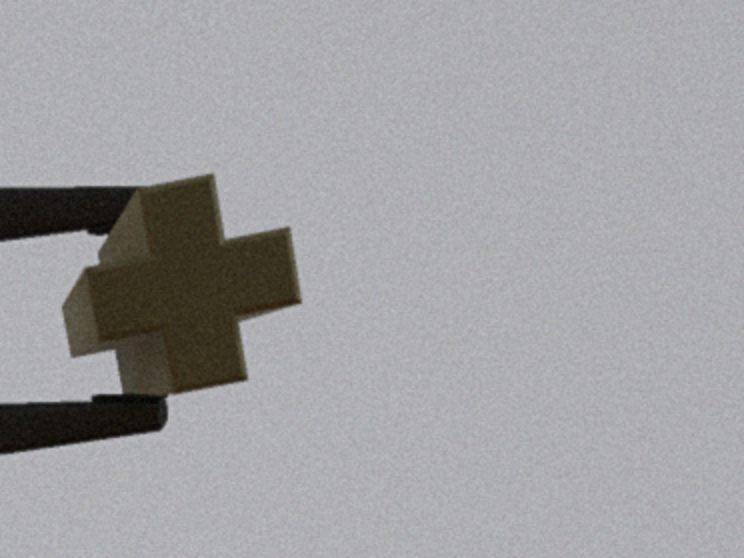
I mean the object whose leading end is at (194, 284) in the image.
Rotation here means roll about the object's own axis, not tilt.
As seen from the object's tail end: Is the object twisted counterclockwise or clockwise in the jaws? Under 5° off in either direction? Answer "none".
clockwise
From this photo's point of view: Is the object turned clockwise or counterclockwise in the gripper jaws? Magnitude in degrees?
counterclockwise, 9°
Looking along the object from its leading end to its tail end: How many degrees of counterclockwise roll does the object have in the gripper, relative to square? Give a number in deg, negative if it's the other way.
9
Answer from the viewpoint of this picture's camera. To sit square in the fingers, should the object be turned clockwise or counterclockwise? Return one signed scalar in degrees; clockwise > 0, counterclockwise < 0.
9
